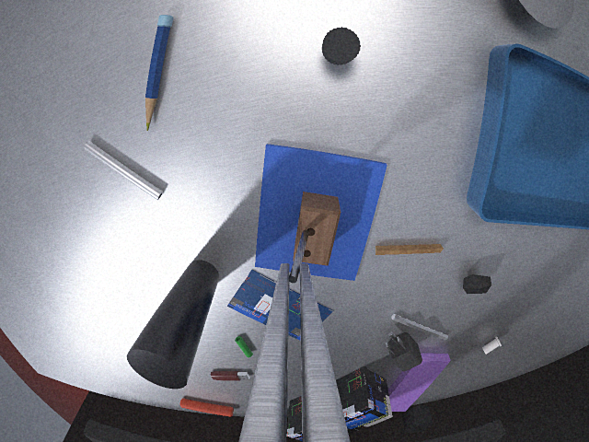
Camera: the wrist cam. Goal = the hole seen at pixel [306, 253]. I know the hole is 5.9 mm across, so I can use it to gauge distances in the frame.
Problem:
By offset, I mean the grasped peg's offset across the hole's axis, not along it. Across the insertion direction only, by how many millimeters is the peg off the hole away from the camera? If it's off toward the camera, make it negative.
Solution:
-17.3 mm
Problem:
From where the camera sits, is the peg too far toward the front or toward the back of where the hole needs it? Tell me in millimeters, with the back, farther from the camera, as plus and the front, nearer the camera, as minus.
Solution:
-17.3 mm
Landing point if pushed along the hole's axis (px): (305, 231)
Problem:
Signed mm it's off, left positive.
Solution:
1.3 mm
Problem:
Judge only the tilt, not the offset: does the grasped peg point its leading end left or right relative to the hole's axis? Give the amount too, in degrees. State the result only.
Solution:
Right, 6°
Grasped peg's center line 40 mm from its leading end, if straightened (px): (303, 269)
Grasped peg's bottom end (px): (305, 232)
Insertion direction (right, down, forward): [0.06, -0.45, 0.89]
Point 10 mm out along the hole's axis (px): (306, 261)
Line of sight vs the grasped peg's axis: 30°
